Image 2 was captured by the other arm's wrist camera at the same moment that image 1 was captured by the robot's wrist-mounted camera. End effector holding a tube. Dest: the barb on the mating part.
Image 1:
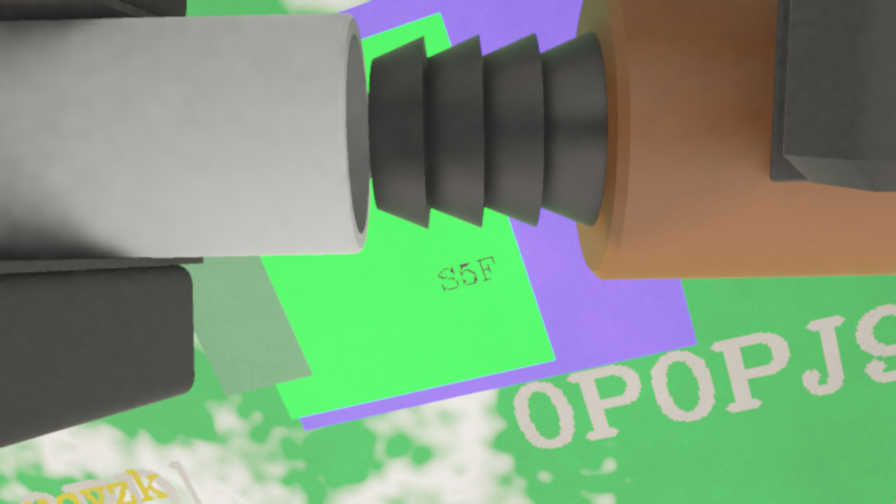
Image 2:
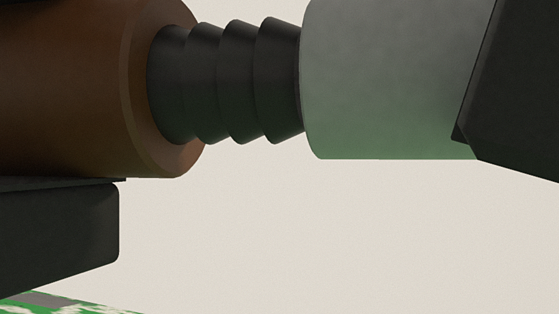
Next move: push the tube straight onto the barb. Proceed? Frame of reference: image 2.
Yes. It's lined up and straight, so guide it straight on.
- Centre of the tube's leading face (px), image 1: (359, 135)
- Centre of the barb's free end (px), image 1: (376, 135)
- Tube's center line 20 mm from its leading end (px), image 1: (74, 141)
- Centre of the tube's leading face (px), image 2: (318, 79)
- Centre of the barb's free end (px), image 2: (307, 80)
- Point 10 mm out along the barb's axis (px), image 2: (406, 75)
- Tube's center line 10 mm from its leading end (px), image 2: (418, 75)
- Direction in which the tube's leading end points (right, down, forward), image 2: [-0.96, 0.00, 0.29]
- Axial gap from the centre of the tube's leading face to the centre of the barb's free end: 1 mm
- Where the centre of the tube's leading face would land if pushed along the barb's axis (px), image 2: (307, 80)
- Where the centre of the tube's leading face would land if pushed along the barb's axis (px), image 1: (376, 135)
